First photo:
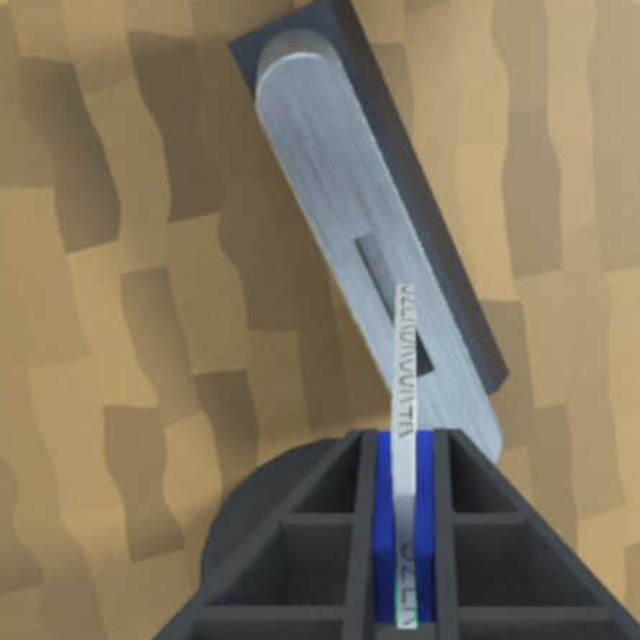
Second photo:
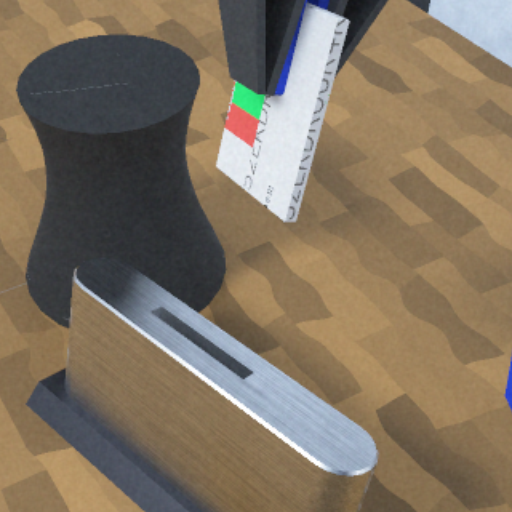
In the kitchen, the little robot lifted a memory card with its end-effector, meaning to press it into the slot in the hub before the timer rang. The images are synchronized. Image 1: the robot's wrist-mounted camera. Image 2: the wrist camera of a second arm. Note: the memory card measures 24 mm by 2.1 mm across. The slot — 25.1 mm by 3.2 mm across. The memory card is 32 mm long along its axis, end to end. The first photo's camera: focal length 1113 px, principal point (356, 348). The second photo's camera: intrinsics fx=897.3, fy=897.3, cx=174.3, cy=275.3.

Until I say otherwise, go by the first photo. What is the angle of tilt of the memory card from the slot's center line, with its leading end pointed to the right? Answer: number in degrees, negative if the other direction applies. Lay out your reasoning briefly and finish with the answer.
Leading end at (407, 371)
30 mm back along its center line: (404, 525)
If it were straight, that would be at (441, 492)
The difference has a component of 44.3 px to the left
At about 10.15 px/mm, that's 44.3 / 10.15 = 4.4 mm
Its tail end leans asin(4.4 / 30) = 8° that way, so its leading end points to the right
Answer: 8

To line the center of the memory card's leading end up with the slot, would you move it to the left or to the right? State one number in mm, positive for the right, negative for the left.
0.9

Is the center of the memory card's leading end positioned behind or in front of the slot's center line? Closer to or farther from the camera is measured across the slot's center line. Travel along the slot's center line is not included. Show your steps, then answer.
The first photo: leading end at (407, 371), slot at (395, 306)
The second photo: leading end at (253, 193), slot at (200, 341)
Let g be the gap along the axis, d the offset away from the first photo's camera, and s the offset to the right in the first photo
s ≈ -0.9 mm
In the first photo it looks 8.0 mm out along the axis: 0.36 g + 0.93 d + 0.01 s = 8.0
In the second photo it looks 26.1 mm out along the axis: 0.78 g + 0.44 d - 0.44 s = 26.1
Solving: g = 35.9 mm, d = -5.3 mm
Answer: In front

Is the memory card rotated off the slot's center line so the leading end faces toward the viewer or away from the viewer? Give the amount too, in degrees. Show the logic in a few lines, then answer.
Leading end at (407, 371)
30 mm back along its center line: (404, 525)
If it were straight, that would be at (441, 492)
The difference has a component of 24.1 px away from the viewer
At about 8.79 px/mm, that's 24.1 / 8.79 = 2.7 mm
Its tail end leans asin(2.7 / 30) = 5° that way, so its leading end points toward the viewer
Answer: Toward, 5 degrees

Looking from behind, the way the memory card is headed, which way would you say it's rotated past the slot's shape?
Clockwise.

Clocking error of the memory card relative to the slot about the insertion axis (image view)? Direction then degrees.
CW 21 deg

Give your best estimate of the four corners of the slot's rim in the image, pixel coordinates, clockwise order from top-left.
(352, 239), (372, 231), (435, 370), (417, 378)

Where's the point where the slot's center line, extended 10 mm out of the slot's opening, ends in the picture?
(402, 330)

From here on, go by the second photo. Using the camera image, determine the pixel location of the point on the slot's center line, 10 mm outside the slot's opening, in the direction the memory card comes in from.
(208, 300)

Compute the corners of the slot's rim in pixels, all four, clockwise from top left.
(150, 311), (161, 306), (254, 372), (243, 379)

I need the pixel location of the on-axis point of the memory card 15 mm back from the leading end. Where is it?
(274, 107)

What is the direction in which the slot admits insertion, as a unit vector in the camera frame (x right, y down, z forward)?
[-0.13, 0.81, 0.57]

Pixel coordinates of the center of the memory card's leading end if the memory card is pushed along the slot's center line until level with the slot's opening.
(220, 354)

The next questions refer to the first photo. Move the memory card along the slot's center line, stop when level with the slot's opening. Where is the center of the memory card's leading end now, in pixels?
(381, 279)
